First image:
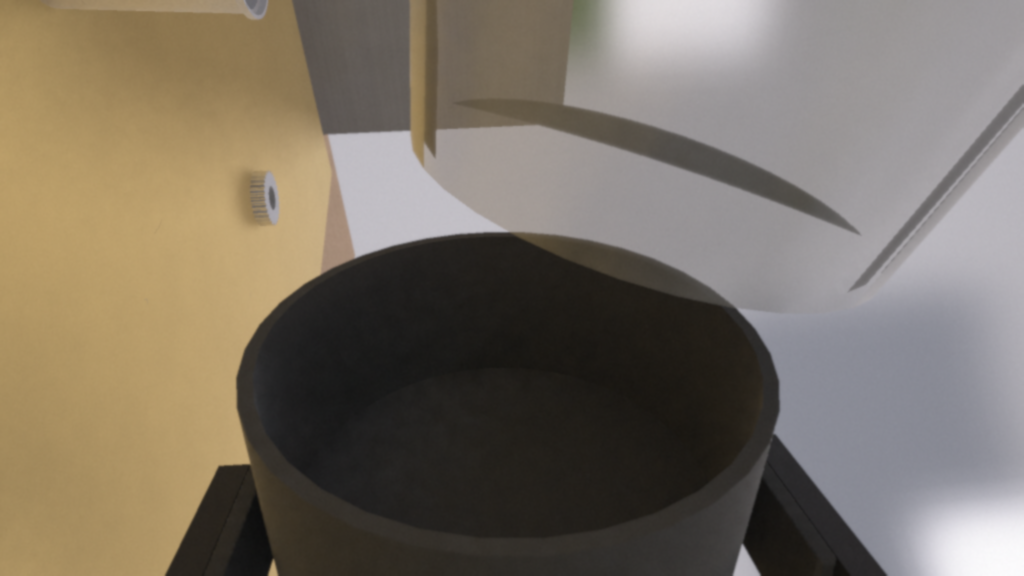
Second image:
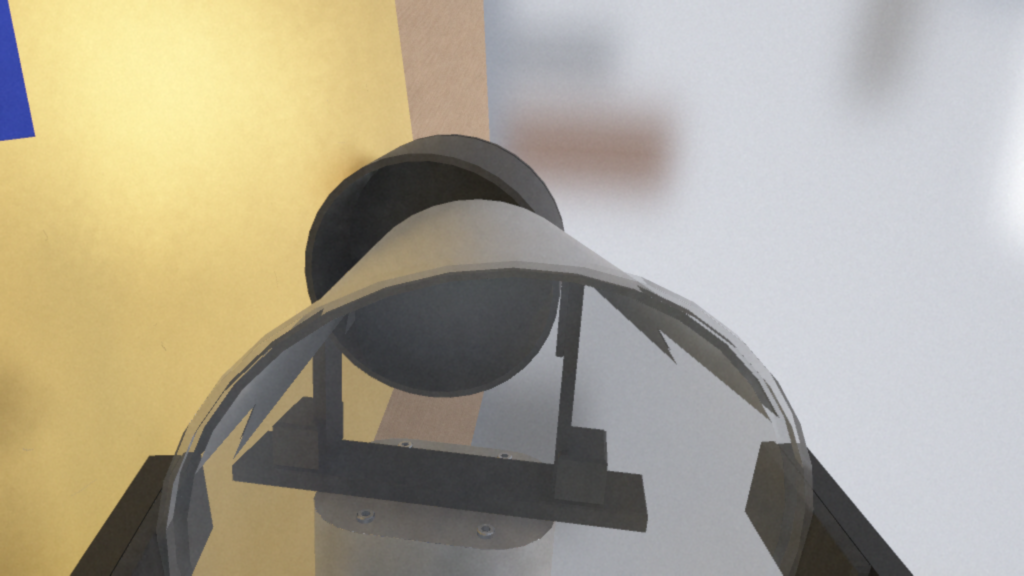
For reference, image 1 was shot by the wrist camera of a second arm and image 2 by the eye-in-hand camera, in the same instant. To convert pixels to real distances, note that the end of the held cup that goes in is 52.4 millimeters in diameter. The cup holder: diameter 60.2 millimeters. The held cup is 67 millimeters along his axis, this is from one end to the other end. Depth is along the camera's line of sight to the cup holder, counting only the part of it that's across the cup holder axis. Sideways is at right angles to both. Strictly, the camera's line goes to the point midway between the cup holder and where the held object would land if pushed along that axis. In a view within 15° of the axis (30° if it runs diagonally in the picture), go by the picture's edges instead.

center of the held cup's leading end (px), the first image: (642, 182)
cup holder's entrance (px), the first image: (509, 338)
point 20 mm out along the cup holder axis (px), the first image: (512, 186)
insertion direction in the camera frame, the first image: [-0.02, 0.87, 0.49]
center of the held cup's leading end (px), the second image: (475, 318)
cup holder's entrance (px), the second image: (429, 284)
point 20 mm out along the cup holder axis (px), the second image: (407, 317)
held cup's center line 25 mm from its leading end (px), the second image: (481, 379)
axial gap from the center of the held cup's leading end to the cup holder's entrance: 19.7 mm
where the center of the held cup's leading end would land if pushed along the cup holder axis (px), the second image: (490, 285)
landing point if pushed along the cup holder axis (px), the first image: (624, 329)

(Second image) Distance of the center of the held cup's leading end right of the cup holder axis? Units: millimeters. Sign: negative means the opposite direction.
13.0

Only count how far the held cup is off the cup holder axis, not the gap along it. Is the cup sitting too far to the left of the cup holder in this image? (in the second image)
No

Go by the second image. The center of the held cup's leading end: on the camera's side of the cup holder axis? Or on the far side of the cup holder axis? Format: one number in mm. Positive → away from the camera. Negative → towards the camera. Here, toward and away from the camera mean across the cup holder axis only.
-7.4

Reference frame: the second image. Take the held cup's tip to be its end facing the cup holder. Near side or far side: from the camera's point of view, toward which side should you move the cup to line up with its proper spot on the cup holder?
Far side

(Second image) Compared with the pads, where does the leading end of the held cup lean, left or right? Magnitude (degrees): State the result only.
0°

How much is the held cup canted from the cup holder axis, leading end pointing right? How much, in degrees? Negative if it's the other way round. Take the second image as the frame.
-12

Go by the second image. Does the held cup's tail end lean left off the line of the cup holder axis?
no

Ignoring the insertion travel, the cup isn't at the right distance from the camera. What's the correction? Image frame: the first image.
Bring it closer to the camera.

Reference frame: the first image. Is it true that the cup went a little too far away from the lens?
Yes
